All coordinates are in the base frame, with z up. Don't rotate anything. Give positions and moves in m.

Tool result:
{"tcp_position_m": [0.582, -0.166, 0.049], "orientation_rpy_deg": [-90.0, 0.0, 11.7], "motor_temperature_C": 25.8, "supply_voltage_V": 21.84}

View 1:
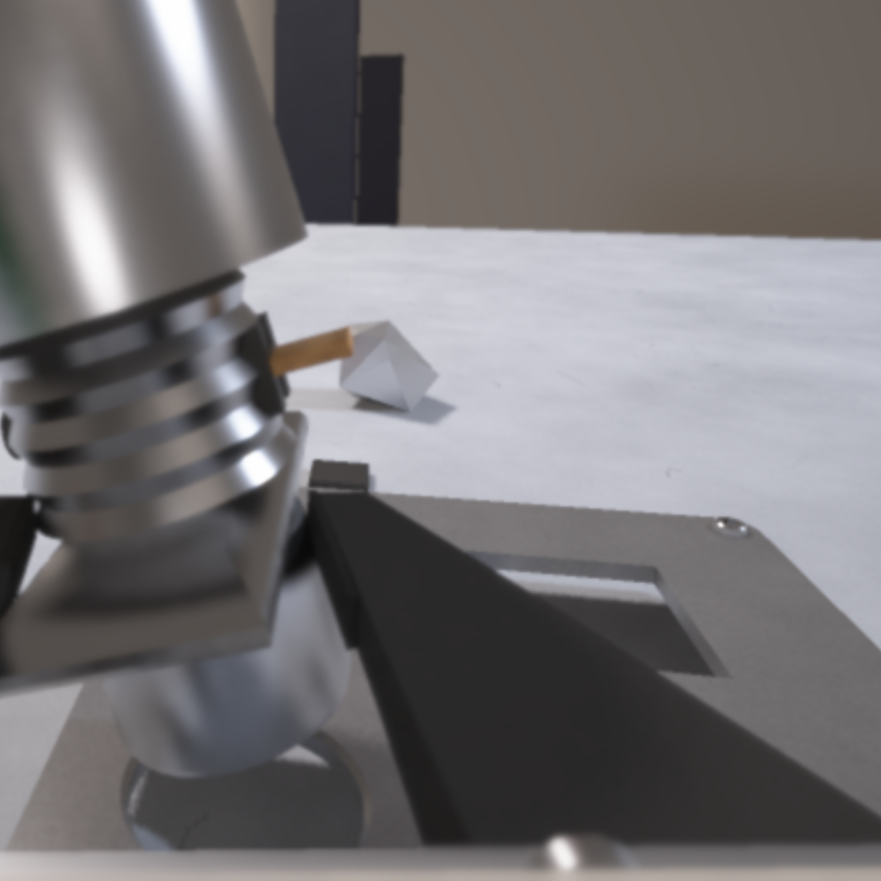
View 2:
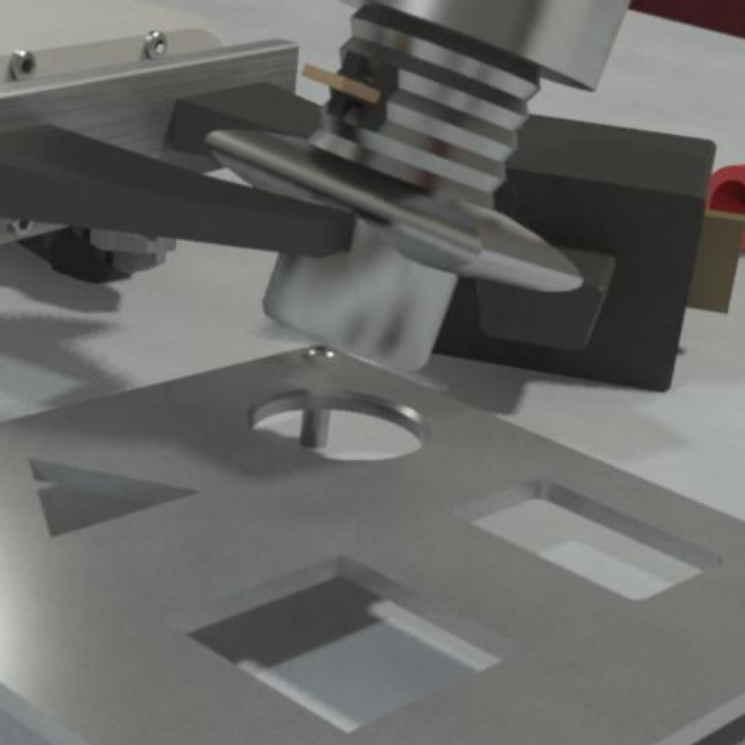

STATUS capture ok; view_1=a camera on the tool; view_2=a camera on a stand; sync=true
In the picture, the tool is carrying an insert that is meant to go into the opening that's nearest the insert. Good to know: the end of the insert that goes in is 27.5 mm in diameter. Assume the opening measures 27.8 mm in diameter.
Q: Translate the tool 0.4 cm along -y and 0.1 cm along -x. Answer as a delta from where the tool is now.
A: [-0.001, -0.004, 0.000]
